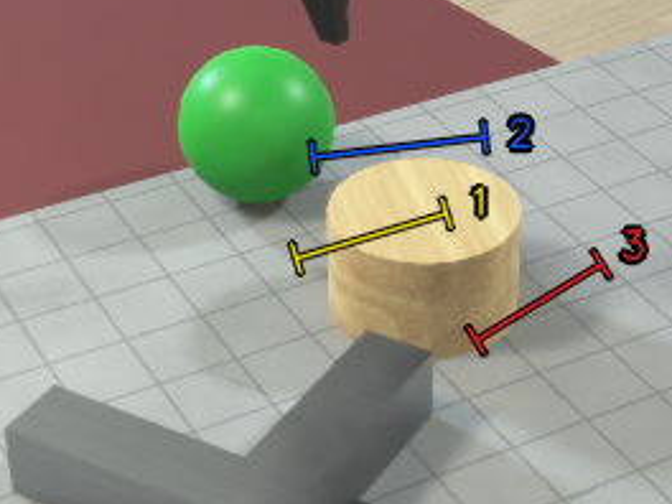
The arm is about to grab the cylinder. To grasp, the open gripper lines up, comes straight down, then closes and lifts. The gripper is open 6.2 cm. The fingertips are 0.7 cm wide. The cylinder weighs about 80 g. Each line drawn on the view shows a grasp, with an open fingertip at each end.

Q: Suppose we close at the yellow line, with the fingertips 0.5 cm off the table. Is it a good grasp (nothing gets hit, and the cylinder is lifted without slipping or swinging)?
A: No.
